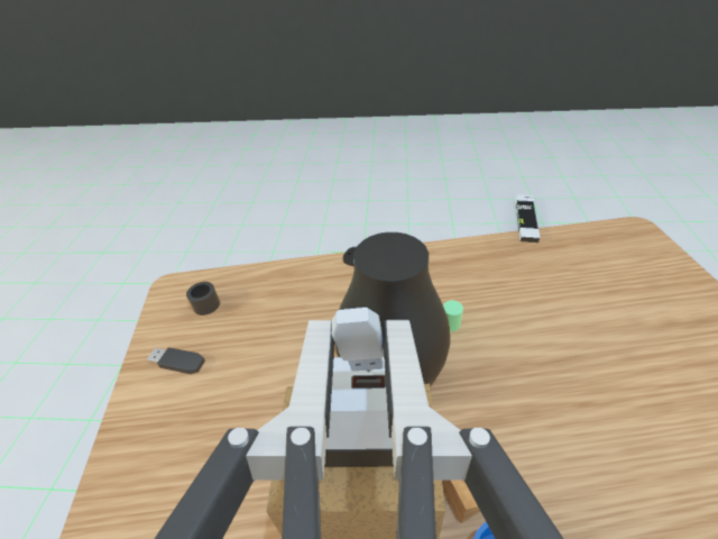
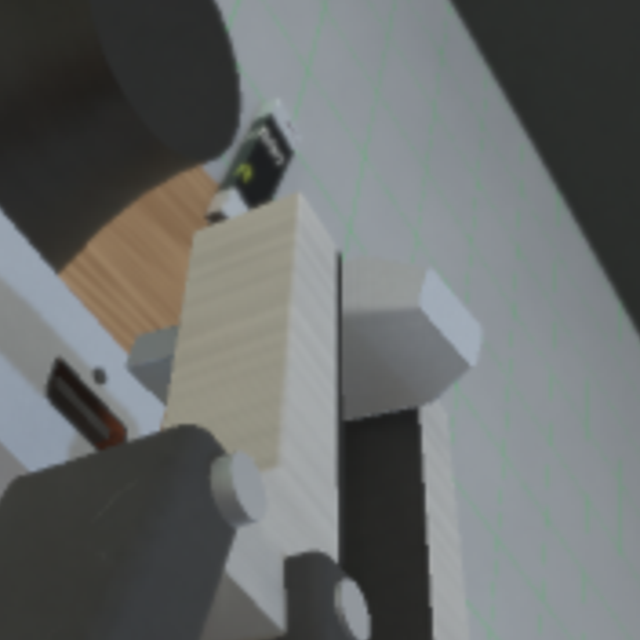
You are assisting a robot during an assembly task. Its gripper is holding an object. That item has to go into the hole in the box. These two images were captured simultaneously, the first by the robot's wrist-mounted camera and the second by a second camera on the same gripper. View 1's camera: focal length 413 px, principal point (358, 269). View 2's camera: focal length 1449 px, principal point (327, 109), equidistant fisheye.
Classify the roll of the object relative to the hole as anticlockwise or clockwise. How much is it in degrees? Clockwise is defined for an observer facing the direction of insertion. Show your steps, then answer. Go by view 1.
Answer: Across its tip, its midline runs from (351, 366) to (383, 363)
Matched to the hole, that would run from (351, 365) to (383, 363)
So it's rolled about 1° anticlockwise
Final answer: 1 degree anticlockwise

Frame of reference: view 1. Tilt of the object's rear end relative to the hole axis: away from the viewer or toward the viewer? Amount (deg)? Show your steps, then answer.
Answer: If it were straight, the object would be seen about 34° from end-on
It's seen about 25° from end-on
Its rear end leans 34 - 25 = 9° toward the viewer, so its tip points away from the viewer
Final answer: 9 degrees toward

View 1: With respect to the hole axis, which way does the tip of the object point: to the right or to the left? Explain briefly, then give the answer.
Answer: Tip at (367, 364)
30 mm back along its center line: (355, 325)
If it were straight, that would be at (362, 311)
The difference has a component of 8.6 px to the left
At about 3.09 px/mm, that's 8.6 / 3.09 = 2.8 mm
Its rear end leans asin(2.8 / 30) = 5° that way, so its tip points to the right
Final answer: right

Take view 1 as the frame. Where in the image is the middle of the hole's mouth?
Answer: (368, 381)

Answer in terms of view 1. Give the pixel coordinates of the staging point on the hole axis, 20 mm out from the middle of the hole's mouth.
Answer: (366, 351)

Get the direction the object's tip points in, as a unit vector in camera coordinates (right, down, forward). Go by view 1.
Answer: [0.14, 0.60, 0.79]

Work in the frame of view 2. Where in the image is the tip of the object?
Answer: (165, 385)

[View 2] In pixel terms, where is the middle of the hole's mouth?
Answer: (87, 413)

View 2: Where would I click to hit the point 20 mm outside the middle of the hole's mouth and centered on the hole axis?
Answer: (240, 367)

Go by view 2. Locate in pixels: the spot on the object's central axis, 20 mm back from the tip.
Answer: (313, 351)

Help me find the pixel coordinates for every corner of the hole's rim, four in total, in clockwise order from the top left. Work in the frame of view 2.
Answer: (58, 358), (126, 430), (116, 467), (46, 395)

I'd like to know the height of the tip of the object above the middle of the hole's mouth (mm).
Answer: 10.4

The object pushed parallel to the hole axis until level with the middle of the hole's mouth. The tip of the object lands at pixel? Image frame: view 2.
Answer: (88, 407)

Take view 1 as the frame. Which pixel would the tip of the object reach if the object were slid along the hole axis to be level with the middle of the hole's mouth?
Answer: (368, 380)

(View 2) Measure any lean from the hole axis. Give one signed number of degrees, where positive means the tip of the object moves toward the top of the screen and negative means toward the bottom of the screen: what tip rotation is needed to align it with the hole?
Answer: -3

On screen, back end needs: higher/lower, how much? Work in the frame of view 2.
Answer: Higher, 3°

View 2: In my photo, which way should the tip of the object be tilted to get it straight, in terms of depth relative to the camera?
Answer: Toward the camera
